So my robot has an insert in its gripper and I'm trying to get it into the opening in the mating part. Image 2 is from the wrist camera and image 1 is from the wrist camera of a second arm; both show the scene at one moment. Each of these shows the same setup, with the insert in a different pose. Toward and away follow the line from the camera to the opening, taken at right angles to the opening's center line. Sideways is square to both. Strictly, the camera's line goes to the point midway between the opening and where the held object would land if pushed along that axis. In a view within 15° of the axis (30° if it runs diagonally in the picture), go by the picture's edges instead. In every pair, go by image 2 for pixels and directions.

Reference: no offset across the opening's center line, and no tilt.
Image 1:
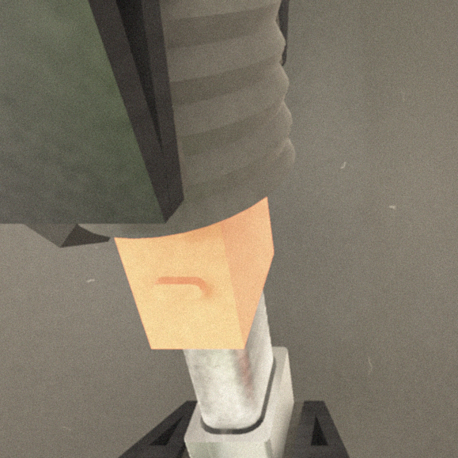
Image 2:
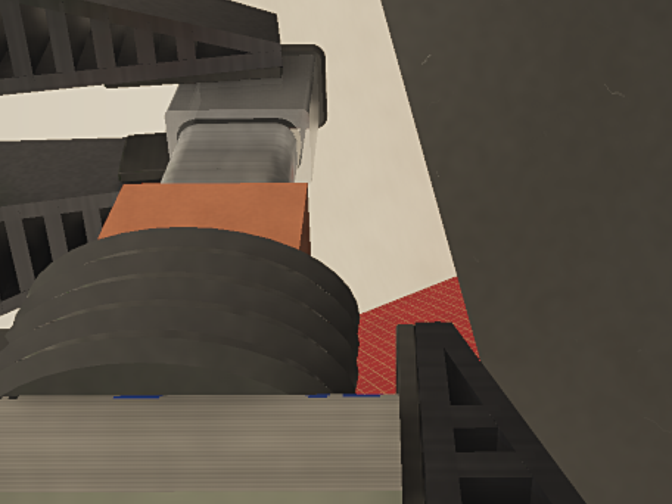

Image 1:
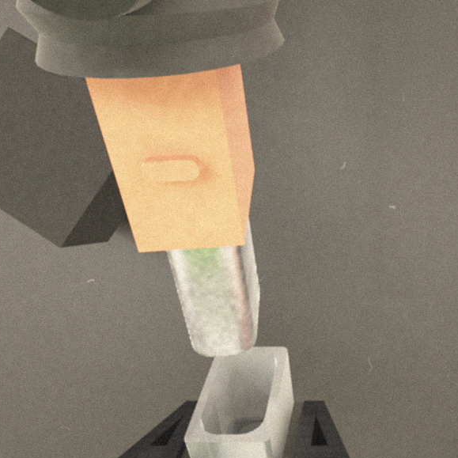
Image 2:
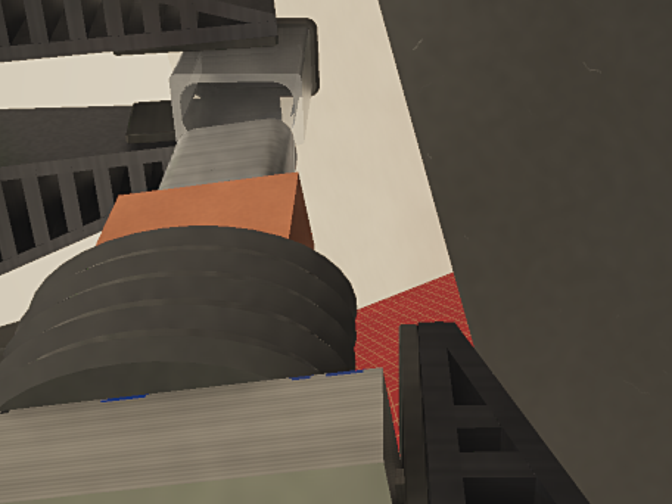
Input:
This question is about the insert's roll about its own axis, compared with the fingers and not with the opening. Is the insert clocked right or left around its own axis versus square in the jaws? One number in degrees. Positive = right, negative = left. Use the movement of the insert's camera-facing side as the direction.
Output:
-8

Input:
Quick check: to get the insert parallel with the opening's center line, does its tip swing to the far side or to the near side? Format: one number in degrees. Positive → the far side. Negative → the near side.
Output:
0
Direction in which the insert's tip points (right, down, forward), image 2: [0.01, -0.45, 0.89]
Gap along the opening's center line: 15 mm

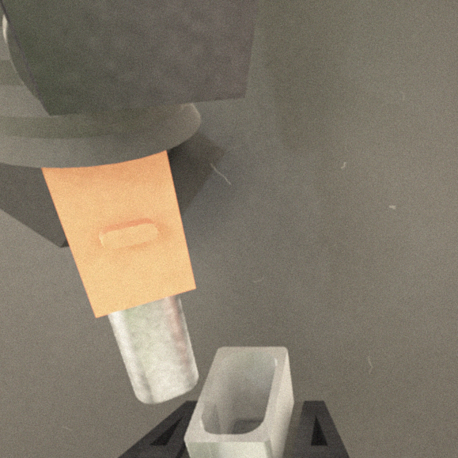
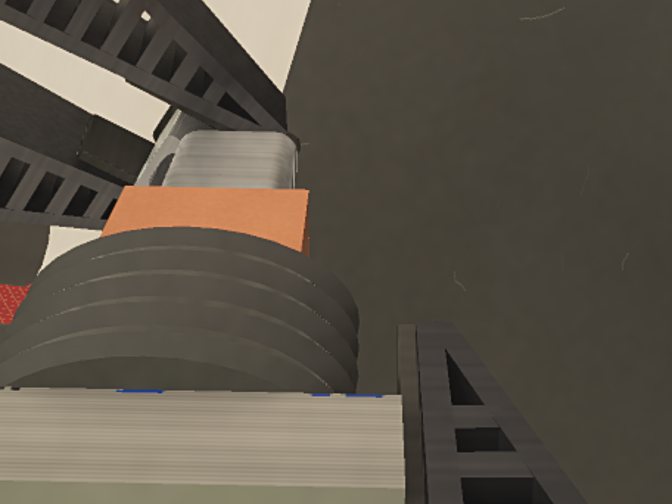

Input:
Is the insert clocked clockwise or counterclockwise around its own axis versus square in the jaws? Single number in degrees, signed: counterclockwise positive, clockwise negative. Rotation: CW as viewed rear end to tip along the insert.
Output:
-2

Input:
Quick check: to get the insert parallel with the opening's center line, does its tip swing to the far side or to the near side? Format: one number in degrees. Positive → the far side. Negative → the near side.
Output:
1
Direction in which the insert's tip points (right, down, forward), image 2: [0.00, -0.43, 0.90]
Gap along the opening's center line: 6 mm

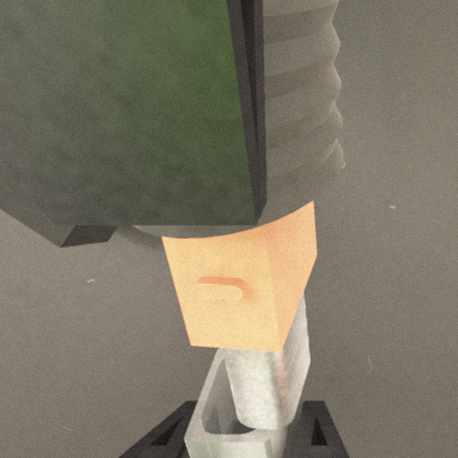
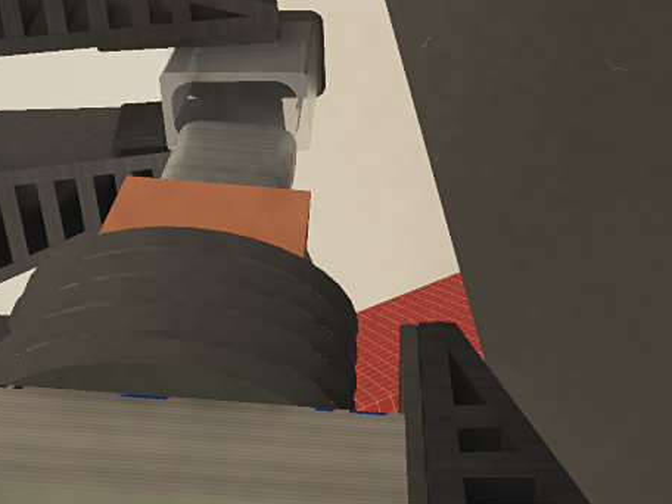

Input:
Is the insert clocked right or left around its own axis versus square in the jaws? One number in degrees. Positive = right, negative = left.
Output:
6

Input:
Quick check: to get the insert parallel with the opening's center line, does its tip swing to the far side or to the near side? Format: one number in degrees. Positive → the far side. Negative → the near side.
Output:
0
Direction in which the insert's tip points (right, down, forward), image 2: [0.01, -0.45, 0.89]
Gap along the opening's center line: 0 mm

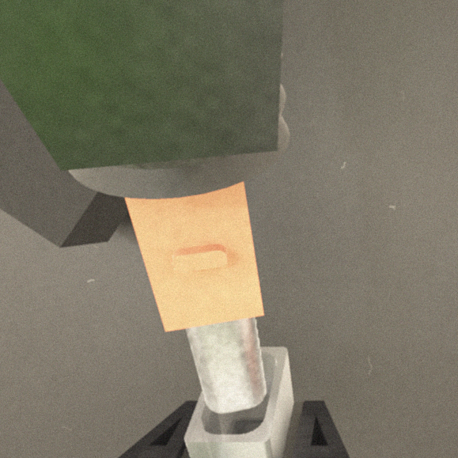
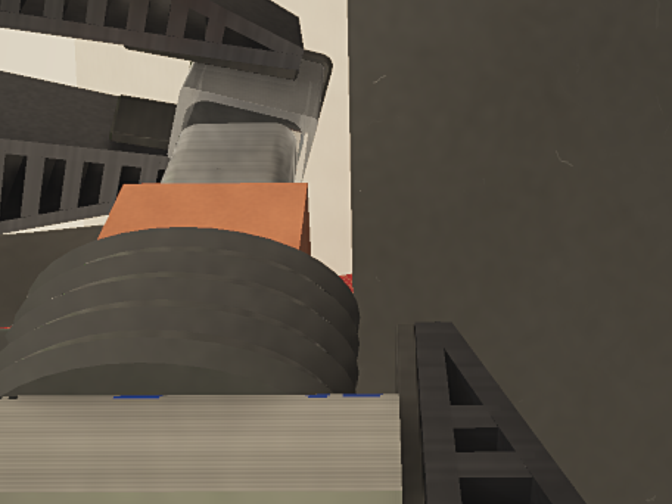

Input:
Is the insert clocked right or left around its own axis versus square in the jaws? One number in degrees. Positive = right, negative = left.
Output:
0

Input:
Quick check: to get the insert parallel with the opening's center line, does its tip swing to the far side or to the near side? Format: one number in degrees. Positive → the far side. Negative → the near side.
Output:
0
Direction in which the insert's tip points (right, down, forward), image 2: [0.01, -0.45, 0.89]
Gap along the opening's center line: 4 mm

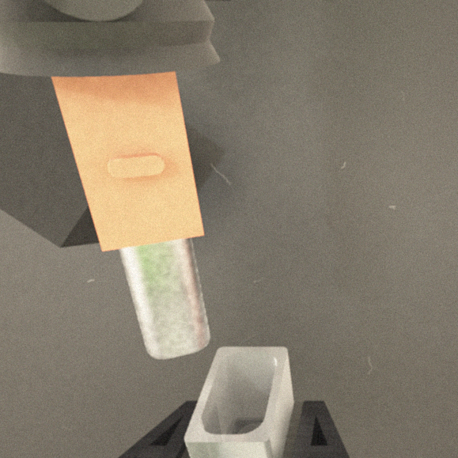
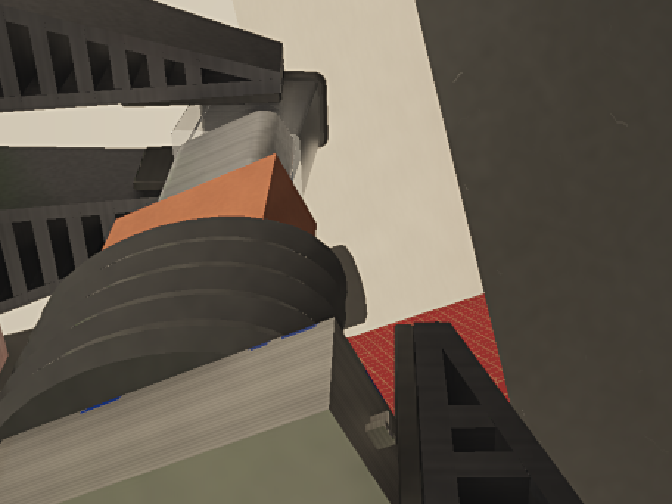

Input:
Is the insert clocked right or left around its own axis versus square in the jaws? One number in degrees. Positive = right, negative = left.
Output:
-24

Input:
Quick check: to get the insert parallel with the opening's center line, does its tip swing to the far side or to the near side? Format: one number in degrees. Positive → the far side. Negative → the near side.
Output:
-2
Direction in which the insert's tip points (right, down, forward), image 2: [0.01, -0.45, 0.89]
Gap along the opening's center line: 12 mm
